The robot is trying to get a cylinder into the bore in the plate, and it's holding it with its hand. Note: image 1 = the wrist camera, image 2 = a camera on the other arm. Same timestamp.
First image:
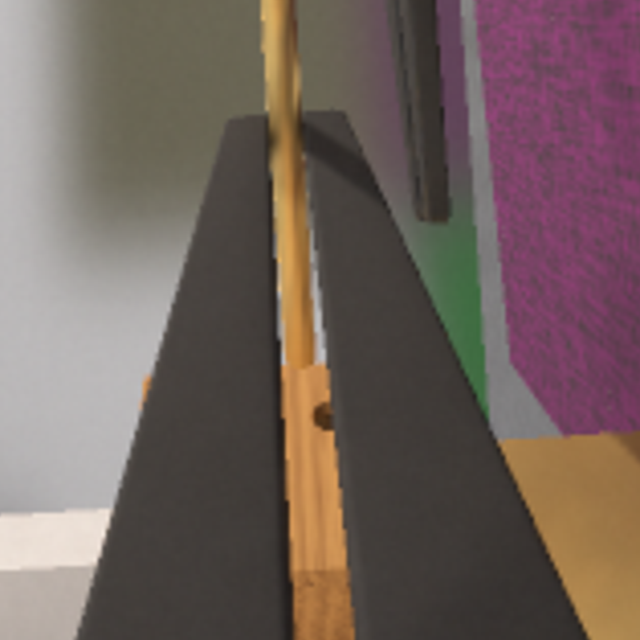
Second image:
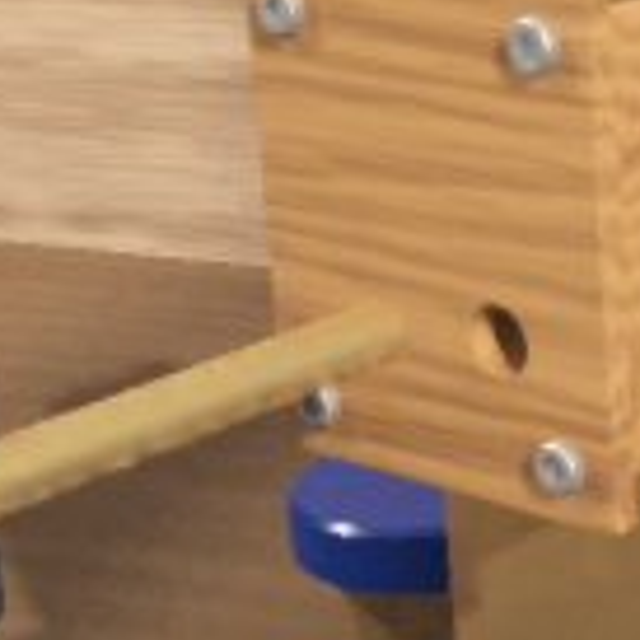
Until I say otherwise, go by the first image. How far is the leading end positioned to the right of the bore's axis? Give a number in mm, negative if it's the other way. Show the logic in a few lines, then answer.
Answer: Leading end at (300, 357), bore at (332, 415)
Gap along the axis ≈ 12.4 mm
Pushed straight in, it lands at (304, 419)
Its miss has a component of 28.0 px to the left
Scale that way ≈ 5.93 px/mm
Offset = 28.0 / 5.93 = 4.7 mm
Answer: -4.7
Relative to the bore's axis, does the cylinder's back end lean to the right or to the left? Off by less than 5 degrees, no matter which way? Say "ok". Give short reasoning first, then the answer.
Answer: Leading end at (300, 357)
50 mm back along its center line: (283, 83)
If it were straight, that would be at (281, 83)
The difference has a component of 2.1 px to the right
At about 6.51 px/mm, that's 2.1 / 6.51 = 0.3 mm
Its back end leans asin(0.3 / 50) = 0° that way
Answer: ok
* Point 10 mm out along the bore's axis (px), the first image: (329, 366)
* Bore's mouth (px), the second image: (498, 342)
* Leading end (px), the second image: (385, 330)
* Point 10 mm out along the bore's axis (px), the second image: (414, 376)
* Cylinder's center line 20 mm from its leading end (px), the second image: (186, 406)
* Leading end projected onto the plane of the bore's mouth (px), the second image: (492, 290)
